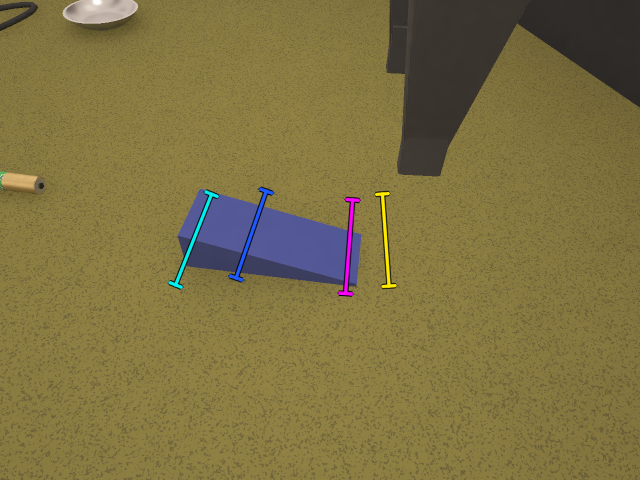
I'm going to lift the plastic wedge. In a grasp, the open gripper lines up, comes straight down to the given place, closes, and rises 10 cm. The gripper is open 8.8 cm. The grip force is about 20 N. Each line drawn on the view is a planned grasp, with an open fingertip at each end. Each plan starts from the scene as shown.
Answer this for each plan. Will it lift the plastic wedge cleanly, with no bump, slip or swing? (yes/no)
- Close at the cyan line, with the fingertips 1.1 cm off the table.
yes
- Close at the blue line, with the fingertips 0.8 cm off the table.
yes
